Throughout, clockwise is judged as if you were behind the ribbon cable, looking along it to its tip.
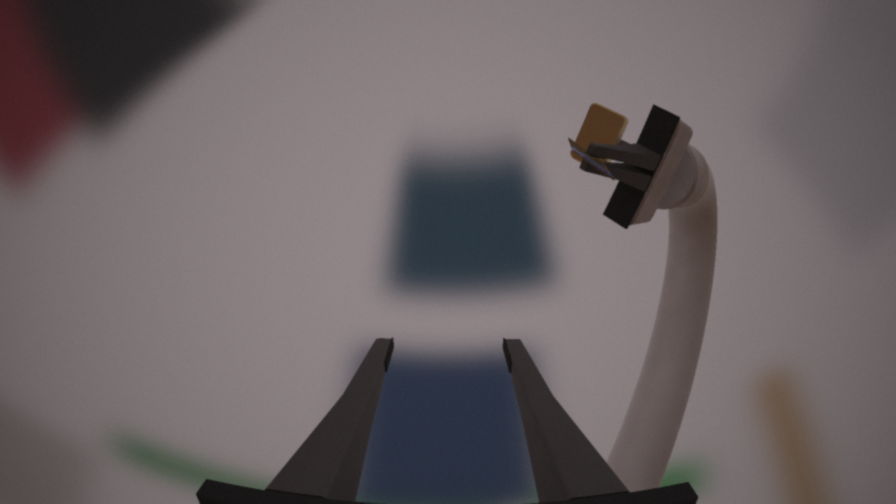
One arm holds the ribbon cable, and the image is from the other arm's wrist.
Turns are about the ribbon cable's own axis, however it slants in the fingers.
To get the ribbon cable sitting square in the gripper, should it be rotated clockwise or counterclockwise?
Clockwise
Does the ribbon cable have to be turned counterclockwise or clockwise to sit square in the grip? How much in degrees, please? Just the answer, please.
11° clockwise
